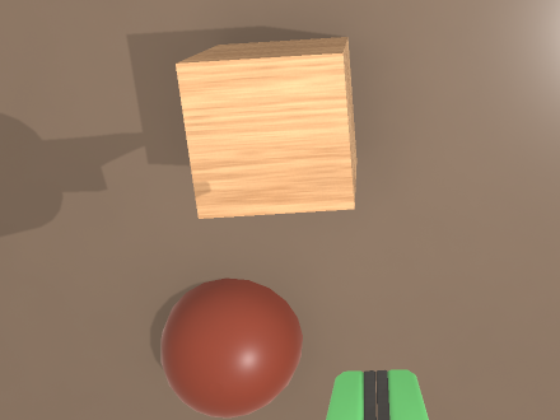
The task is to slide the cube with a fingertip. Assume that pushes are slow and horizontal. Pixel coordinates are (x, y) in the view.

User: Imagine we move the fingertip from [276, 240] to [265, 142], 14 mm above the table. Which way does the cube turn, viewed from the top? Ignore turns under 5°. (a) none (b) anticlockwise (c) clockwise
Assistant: c

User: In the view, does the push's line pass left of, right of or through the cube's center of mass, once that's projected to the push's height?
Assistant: Left of it

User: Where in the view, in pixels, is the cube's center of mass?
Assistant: [280, 119]

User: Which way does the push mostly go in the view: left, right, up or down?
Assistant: up
